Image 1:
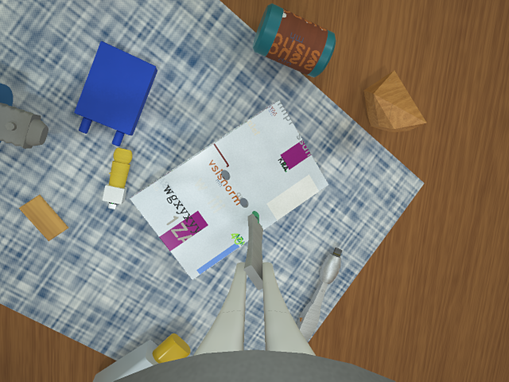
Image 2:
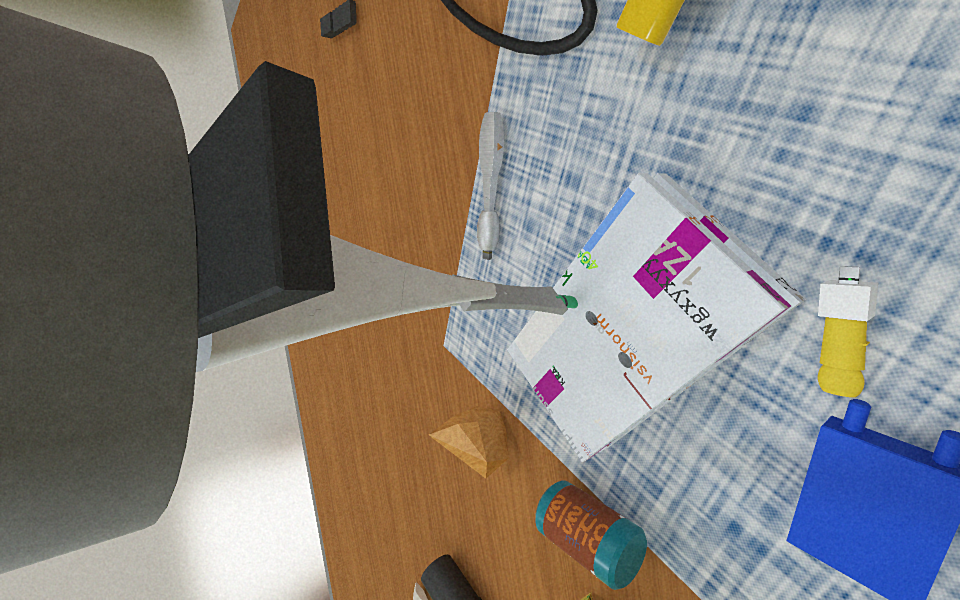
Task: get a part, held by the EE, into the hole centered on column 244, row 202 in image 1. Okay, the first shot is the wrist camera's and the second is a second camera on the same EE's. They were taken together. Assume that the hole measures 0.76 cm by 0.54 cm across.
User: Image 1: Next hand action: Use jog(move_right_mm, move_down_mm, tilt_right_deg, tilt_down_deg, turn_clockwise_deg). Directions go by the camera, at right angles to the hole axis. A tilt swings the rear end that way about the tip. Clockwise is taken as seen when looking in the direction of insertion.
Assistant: jog(-7.8, -8.6, 12, -10, -1)
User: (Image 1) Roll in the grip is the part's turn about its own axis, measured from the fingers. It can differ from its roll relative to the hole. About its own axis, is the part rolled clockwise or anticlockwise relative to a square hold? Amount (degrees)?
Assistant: Anticlockwise, 31 degrees
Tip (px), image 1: [255, 214]
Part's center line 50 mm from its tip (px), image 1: [255, 250]
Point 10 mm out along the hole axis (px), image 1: [246, 205]
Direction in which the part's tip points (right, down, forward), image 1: [0.01, -0.31, 0.95]
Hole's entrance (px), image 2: [591, 318]
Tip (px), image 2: [572, 302]
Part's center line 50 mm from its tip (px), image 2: [505, 296]
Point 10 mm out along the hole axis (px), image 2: [577, 322]
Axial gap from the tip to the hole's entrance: 0.7 mm
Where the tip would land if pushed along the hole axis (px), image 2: [573, 301]
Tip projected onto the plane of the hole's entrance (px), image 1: [255, 214]
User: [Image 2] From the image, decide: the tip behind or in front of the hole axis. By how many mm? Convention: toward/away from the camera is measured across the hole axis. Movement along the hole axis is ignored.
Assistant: Behind, 7.1 mm
